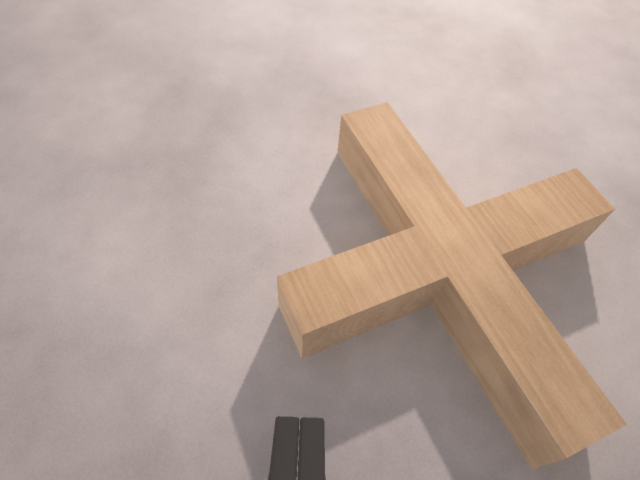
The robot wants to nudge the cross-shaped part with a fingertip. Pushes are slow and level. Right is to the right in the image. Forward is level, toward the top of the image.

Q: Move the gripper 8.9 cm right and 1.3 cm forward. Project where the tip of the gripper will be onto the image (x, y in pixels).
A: (576, 385)

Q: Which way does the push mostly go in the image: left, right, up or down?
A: right

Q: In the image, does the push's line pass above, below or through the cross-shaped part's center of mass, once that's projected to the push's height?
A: Below it

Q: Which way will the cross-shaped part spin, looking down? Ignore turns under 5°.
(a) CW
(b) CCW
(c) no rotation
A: b

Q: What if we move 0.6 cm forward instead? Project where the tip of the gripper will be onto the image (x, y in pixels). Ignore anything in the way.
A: (300, 405)

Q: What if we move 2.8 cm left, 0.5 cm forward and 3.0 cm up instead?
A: (190, 377)

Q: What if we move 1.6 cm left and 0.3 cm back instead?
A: (244, 435)
